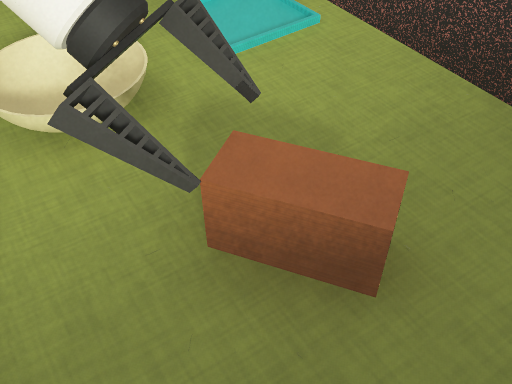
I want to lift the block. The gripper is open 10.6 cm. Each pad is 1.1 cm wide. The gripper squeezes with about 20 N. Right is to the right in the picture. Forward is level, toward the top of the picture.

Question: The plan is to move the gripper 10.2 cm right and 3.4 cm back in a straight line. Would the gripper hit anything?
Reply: No
